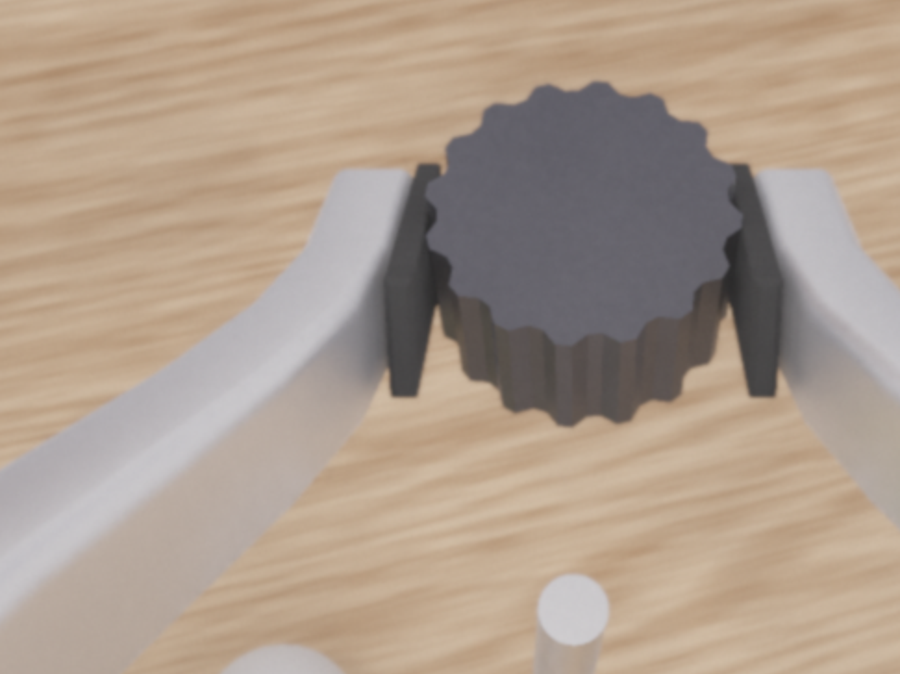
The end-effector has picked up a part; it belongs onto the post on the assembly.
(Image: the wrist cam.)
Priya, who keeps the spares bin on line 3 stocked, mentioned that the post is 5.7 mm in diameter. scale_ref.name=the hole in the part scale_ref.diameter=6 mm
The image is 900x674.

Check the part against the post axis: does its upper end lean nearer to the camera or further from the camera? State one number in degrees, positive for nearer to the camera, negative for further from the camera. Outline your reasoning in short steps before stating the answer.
Lower end at (583, 296)
10 mm back along its center line: (583, 236)
If it were straight, that would be at (588, 242)
The difference has a component of 5.5 px further from the camera
At about 10.51 px/mm, that's 5.5 / 10.51 = 0.5 mm
Its upper end leans asin(0.5 / 10) = 3° that way, so its lower end points nearer to the camera
Final answer: -3
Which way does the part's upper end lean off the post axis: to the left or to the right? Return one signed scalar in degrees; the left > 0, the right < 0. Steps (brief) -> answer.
Lower end at (583, 296)
10 mm back along its center line: (583, 236)
If it were straight, that would be at (588, 242)
The difference has a component of 6.6 px to the left
At about 12.01 px/mm, that's 6.6 / 12.01 = 0.5 mm
Its upper end leans asin(0.5 / 10) = 3° that way, so its lower end points to the right
Final answer: 3
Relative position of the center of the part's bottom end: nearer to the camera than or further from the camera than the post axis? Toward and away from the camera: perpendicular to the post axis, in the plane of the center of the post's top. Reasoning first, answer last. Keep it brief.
Lower end at (583, 296), post at (573, 609)
Gap along the axis ≈ 1.1 mm
Pushed straight on, it lands at (582, 301)
Its miss has a component of 305.3 px further from the camera
Scale that way ≈ 11.14 px/mm
Offset = 305.3 / 11.14 = 27.4 mm
Final answer: Further
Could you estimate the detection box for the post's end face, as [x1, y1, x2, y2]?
[538, 574, 608, 644]
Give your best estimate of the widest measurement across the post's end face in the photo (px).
71 px
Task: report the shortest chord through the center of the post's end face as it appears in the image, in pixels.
69 px
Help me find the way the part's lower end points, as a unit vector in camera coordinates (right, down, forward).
[0.00, 0.56, 0.83]
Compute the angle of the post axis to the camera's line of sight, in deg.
15 degrees
